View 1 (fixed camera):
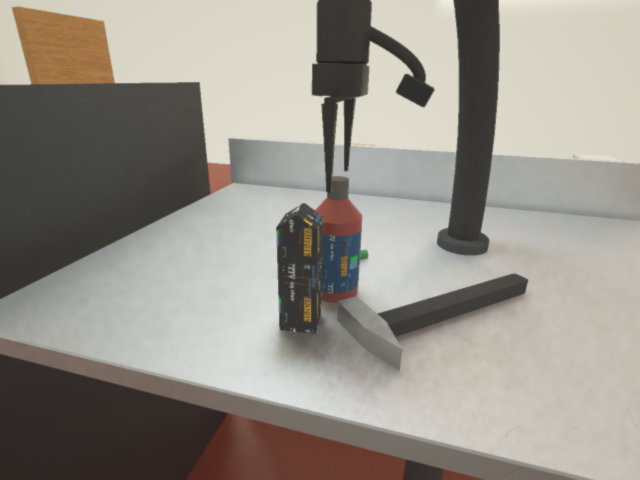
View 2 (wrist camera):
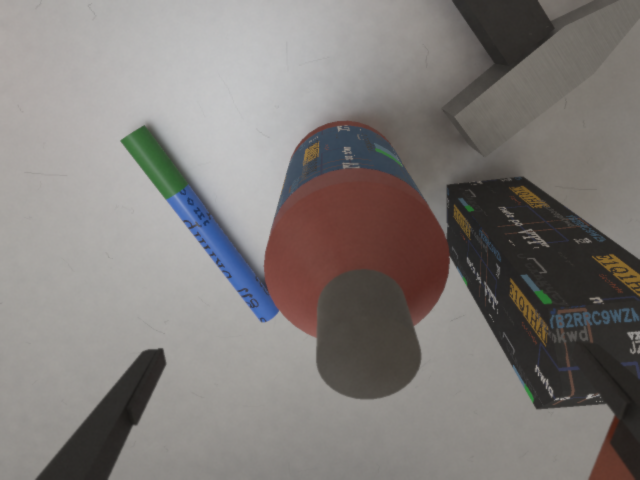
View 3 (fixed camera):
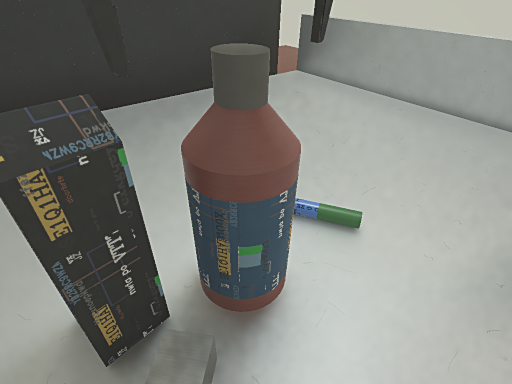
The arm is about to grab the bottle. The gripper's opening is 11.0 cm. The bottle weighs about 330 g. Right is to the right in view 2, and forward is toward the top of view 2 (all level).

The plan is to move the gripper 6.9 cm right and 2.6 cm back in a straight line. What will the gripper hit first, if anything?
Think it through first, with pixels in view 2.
Path of the gripper's tip: (367, 352) to (597, 425)
Height above the table: 16.1 cm to 16.1 cm
Nothing is in the way.
Answer: Nothing
